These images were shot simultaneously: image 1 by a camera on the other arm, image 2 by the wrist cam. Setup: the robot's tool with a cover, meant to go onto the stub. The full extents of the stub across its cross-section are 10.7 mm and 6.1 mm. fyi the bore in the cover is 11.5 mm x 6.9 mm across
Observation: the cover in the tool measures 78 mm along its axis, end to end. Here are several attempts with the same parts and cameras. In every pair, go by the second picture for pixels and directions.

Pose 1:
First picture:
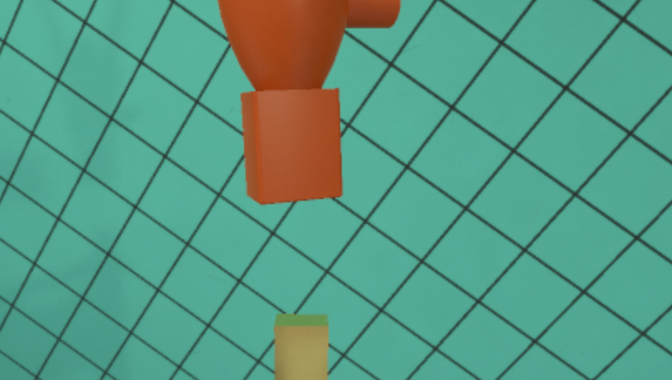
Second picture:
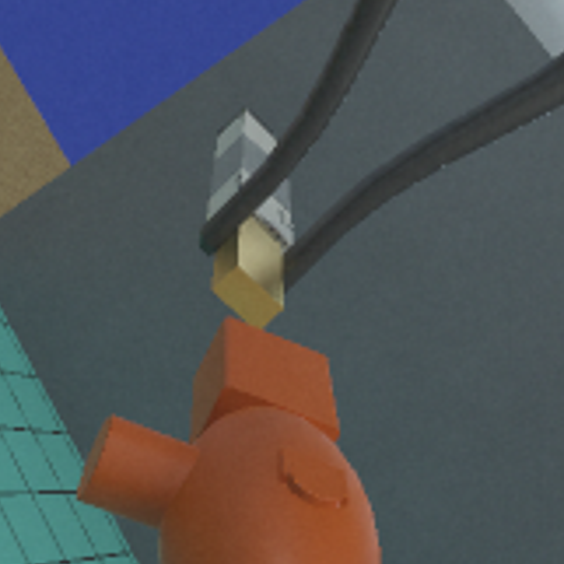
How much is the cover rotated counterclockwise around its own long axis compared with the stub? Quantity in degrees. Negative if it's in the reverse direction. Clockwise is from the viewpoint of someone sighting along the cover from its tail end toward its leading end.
20
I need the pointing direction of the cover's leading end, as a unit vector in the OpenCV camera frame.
[-0.07, -0.32, 0.94]
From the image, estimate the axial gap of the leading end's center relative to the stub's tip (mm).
25.7 mm

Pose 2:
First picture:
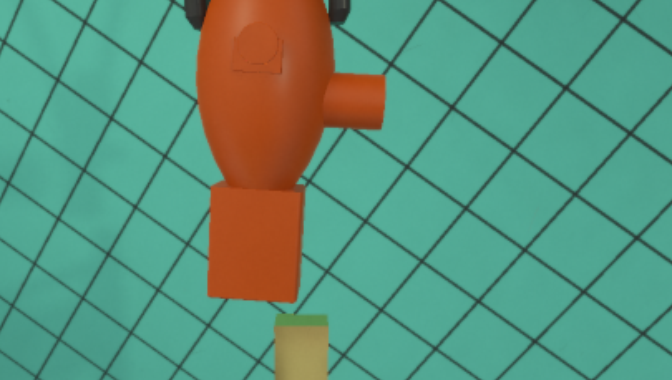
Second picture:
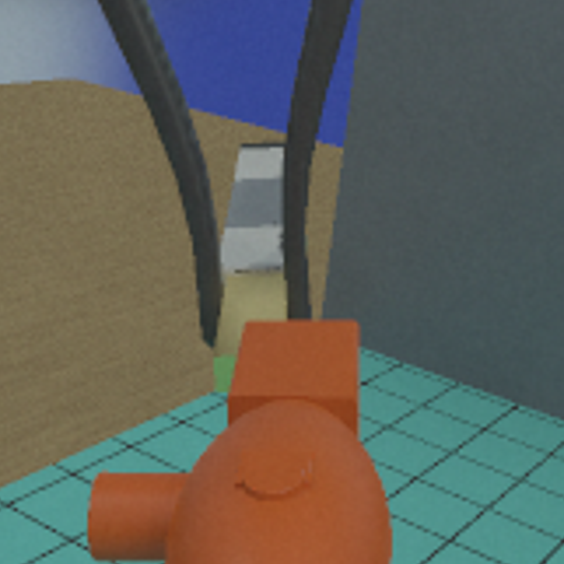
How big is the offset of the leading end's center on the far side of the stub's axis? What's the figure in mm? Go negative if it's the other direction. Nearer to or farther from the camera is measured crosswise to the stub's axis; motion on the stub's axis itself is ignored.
-7.8
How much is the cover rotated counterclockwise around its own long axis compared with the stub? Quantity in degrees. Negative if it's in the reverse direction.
-2
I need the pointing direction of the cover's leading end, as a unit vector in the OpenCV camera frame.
[0.05, -0.36, 0.93]
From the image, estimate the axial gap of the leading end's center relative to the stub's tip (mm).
8.6 mm

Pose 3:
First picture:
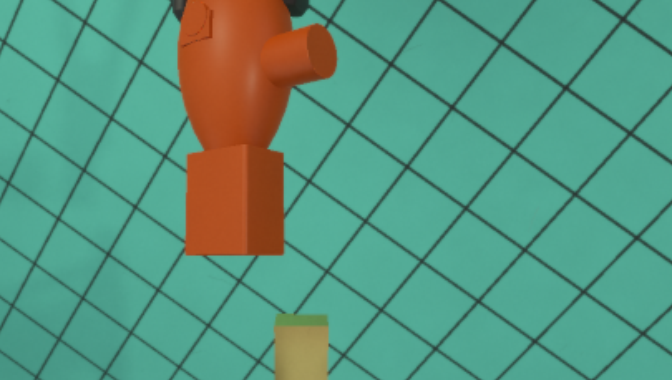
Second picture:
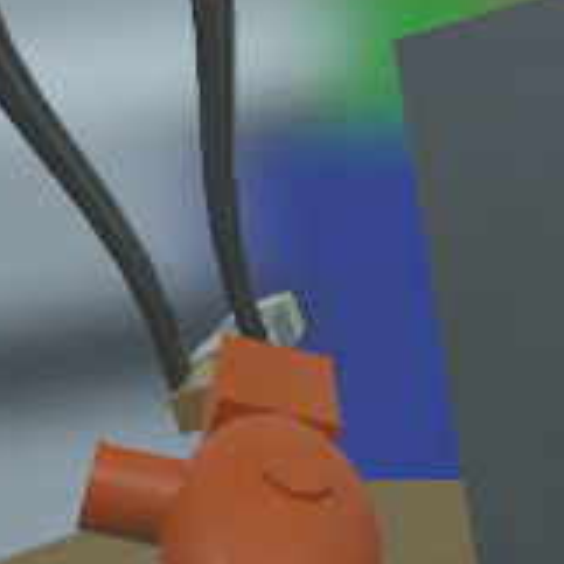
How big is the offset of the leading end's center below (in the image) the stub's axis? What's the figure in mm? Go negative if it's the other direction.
-7.1
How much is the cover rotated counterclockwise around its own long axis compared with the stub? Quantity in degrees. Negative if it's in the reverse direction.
-35
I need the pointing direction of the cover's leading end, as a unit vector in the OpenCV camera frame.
[-0.05, -0.29, 0.96]
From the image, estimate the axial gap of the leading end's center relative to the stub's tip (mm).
14.3 mm

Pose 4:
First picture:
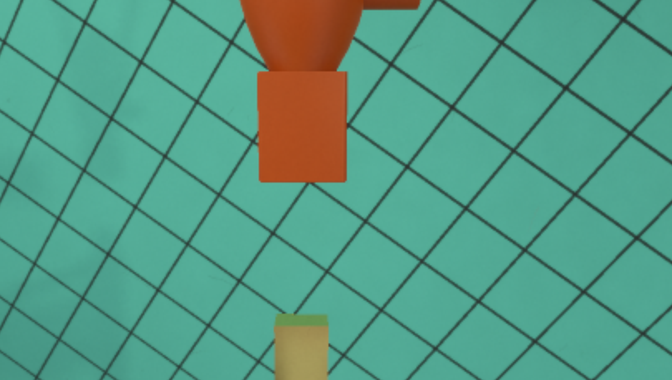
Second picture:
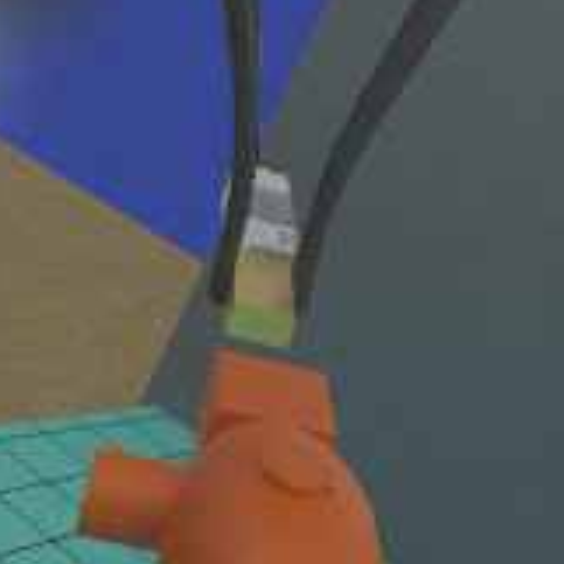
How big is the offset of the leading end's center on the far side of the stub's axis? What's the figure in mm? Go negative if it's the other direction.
-0.1
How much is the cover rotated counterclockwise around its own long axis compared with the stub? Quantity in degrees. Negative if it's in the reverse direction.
0
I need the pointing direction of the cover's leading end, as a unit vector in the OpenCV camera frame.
[-0.07, -0.23, 0.97]
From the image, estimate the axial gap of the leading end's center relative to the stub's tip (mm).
28.9 mm

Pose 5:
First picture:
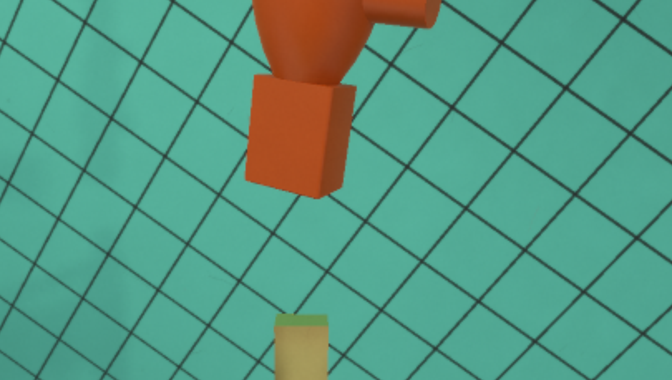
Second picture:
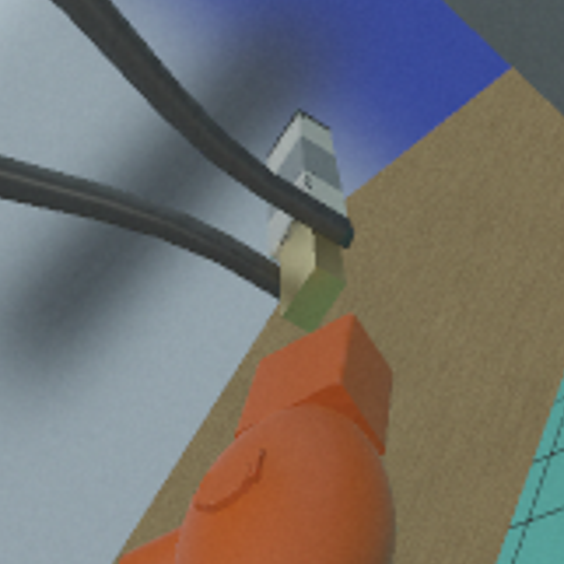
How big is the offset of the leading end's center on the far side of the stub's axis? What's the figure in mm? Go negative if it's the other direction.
-1.2
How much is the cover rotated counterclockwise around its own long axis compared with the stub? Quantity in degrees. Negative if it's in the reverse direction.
-25
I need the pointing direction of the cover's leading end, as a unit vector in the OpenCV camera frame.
[0.11, -0.33, 0.94]
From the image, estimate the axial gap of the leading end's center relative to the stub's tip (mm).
27.8 mm
